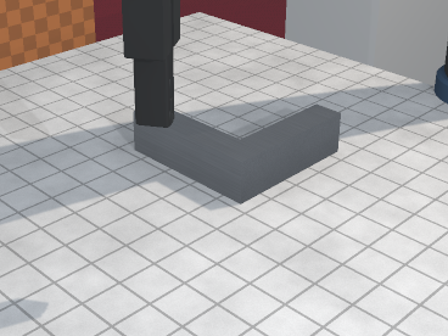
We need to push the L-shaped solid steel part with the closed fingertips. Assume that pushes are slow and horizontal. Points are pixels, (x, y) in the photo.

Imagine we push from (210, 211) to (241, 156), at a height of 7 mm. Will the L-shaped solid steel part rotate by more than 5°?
Yes
